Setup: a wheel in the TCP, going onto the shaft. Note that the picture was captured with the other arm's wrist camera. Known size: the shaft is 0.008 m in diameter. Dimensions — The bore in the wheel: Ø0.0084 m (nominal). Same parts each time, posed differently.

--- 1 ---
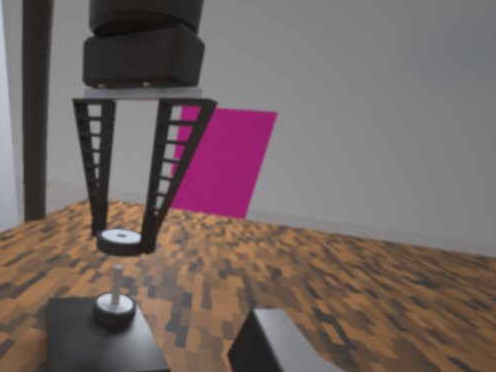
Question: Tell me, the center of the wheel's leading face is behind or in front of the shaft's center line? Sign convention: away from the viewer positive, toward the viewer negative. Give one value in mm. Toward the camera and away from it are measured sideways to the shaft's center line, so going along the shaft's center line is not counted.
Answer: 0.0

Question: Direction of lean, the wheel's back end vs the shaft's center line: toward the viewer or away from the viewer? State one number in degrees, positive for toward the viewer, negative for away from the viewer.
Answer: 0

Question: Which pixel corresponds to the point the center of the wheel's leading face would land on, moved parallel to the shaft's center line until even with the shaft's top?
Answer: (118, 266)

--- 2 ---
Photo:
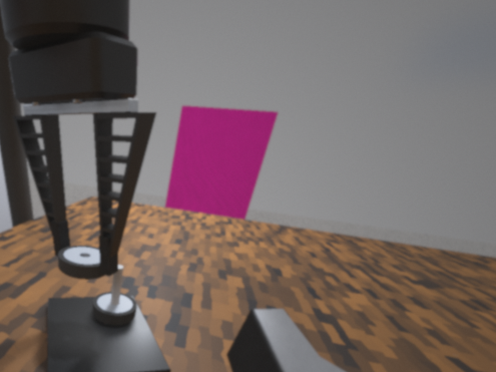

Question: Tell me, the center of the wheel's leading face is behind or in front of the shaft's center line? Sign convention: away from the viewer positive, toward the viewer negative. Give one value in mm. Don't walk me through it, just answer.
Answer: -17.0

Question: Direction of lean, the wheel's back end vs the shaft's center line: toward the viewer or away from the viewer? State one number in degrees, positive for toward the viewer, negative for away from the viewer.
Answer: +1

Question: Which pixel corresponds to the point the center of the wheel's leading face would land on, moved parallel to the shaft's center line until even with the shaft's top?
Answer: (84, 272)

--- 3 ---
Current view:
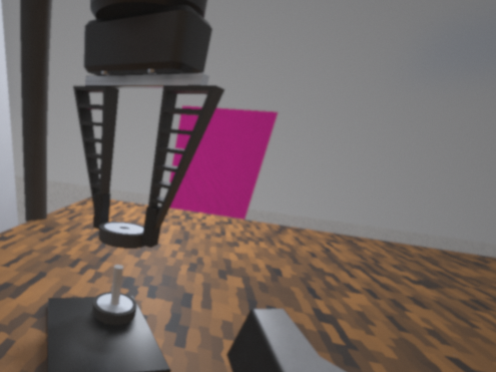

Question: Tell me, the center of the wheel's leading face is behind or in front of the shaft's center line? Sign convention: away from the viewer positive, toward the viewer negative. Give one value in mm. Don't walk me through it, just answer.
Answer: -0.1

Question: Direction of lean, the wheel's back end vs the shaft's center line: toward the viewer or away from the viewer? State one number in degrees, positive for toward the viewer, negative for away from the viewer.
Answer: -2

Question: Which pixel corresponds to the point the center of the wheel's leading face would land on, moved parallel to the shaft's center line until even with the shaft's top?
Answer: (120, 266)

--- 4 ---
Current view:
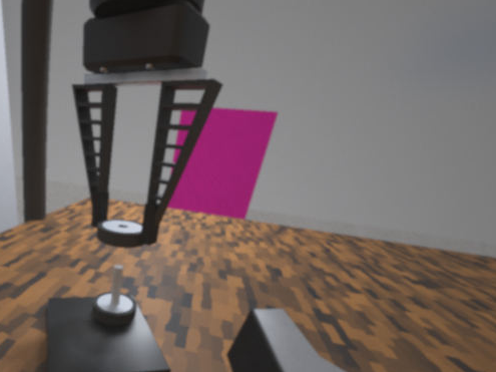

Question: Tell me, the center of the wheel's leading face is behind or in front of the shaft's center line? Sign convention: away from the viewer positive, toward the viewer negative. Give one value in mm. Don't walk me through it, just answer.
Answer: -1.5

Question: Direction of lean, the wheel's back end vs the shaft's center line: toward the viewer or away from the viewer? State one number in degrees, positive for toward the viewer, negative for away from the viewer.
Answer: 0

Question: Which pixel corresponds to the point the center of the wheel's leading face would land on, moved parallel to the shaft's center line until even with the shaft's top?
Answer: (118, 267)

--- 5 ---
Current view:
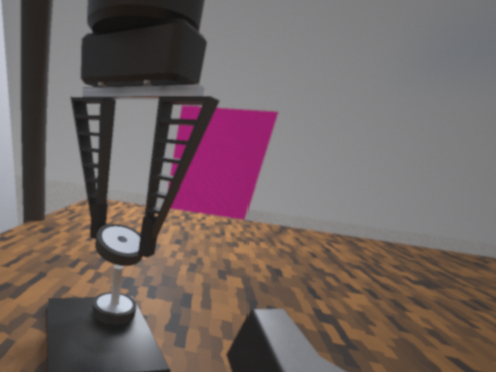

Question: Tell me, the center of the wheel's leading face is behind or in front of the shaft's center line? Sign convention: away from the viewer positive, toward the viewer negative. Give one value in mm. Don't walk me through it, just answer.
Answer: -3.9

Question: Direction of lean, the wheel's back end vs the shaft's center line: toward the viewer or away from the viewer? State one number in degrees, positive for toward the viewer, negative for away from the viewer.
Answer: +18

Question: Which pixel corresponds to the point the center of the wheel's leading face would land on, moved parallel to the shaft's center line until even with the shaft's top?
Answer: (117, 268)

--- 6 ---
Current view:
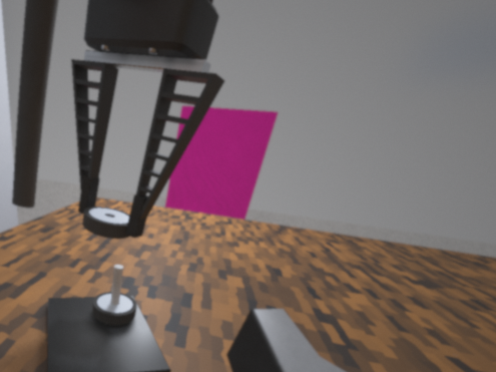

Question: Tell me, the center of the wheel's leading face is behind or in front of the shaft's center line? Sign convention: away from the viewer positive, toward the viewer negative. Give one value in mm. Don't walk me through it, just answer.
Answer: -2.1

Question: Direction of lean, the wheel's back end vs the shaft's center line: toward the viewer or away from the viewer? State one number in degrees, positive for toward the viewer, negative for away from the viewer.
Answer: +3

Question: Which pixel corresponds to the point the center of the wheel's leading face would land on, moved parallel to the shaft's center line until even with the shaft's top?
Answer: (104, 266)
